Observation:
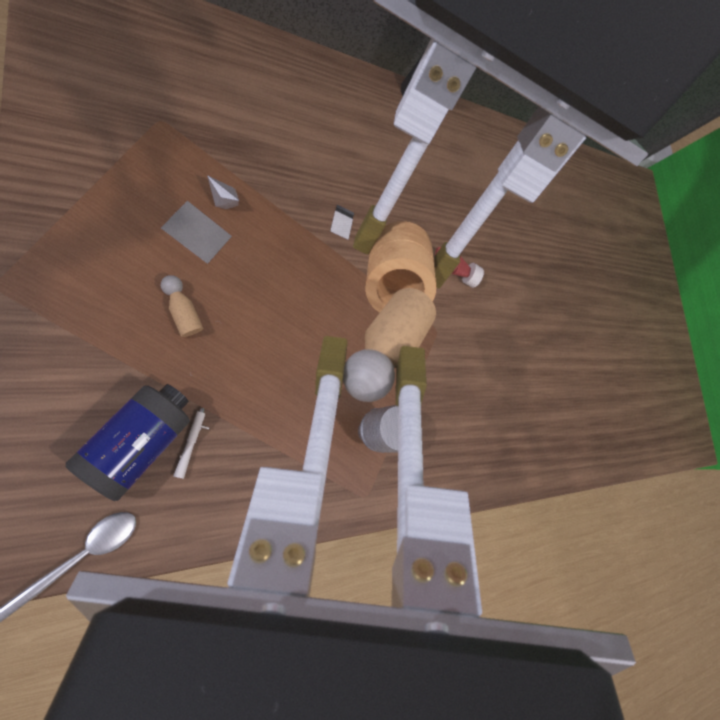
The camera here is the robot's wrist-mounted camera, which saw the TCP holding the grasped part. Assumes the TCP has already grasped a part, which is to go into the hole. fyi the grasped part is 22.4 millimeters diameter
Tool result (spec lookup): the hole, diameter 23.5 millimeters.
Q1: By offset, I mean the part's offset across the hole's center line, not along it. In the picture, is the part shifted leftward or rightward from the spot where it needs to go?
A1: It's shifted rightward.

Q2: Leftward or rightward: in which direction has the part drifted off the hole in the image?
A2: Rightward

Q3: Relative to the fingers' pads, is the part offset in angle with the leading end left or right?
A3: Right

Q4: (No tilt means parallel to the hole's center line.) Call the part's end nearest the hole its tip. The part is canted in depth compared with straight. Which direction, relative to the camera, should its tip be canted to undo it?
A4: Toward the camera

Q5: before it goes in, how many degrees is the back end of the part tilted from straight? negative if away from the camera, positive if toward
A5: +4°

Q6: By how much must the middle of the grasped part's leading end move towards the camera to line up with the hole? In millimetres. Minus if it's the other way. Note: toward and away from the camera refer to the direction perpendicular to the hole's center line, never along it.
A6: 1.1

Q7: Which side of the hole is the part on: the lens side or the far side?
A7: the far side

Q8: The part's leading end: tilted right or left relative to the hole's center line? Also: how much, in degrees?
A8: Right, 20 degrees

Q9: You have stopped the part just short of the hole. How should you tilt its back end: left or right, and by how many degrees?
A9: Right, 20°

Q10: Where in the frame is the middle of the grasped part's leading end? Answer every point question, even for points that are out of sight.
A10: [412, 309]

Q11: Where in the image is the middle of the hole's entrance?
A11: [400, 289]

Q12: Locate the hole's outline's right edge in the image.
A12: [424, 289]

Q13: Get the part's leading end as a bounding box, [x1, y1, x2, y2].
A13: [391, 288, 435, 328]

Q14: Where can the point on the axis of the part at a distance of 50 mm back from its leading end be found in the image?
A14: [369, 373]

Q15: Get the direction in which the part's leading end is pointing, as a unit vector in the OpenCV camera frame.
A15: [0.42, -0.58, 0.70]

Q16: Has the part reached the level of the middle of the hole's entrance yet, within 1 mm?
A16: No

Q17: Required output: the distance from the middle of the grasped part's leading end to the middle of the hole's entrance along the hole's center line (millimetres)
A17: 14.9 mm

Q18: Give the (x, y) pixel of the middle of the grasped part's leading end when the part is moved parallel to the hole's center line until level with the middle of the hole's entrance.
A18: [412, 291]
